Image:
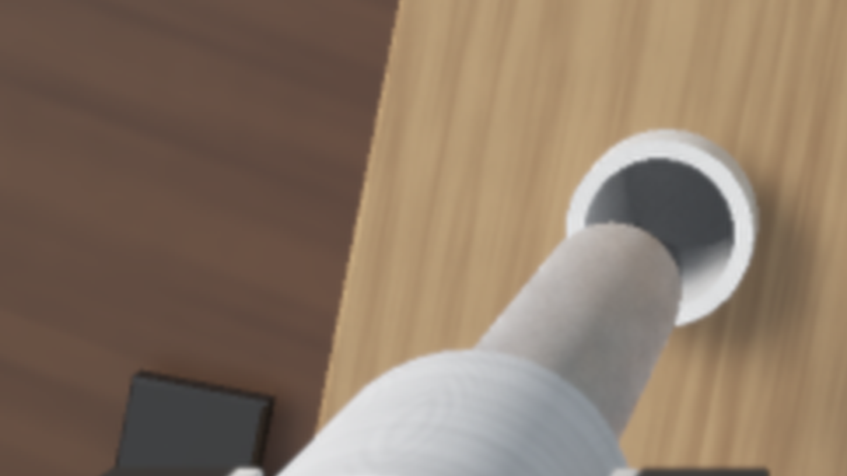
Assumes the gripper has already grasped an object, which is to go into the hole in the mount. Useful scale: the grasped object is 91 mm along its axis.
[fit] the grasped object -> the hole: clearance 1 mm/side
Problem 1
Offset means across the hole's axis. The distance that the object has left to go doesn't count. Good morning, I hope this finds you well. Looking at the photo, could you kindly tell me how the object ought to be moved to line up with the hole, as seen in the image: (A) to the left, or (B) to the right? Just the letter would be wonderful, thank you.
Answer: B

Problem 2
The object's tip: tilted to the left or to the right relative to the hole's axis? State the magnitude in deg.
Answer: 0°

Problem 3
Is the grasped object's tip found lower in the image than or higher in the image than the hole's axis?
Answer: lower

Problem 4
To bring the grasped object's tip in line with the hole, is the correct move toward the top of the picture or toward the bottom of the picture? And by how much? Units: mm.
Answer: up, 2.3 mm

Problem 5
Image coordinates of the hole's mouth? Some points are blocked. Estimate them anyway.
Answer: (659, 233)

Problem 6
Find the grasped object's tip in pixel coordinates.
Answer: (611, 292)

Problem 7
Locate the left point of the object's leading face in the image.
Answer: (547, 292)

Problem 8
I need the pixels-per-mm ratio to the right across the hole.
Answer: 10.3

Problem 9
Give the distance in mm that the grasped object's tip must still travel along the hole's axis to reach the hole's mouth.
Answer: Unclear from nearly end-on: about 0 to 24 mm. A look from the side would settle it.

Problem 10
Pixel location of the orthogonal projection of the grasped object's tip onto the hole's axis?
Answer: (638, 267)

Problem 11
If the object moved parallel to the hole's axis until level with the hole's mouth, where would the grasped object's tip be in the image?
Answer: (634, 256)

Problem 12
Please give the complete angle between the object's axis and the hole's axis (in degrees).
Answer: 0°
